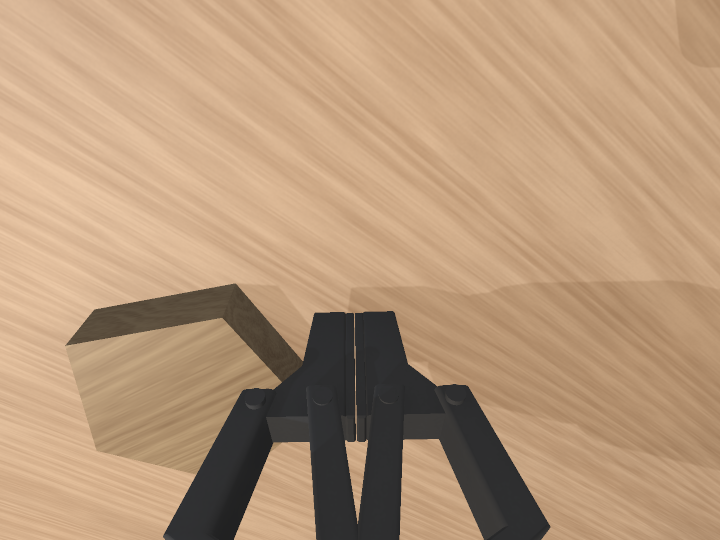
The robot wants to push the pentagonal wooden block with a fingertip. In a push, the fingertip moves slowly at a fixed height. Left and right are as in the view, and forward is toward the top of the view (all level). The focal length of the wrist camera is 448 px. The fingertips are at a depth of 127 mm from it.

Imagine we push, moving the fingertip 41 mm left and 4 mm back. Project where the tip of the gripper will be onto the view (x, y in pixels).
(212, 337)

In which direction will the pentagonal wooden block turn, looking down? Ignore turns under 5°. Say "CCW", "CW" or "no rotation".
CCW
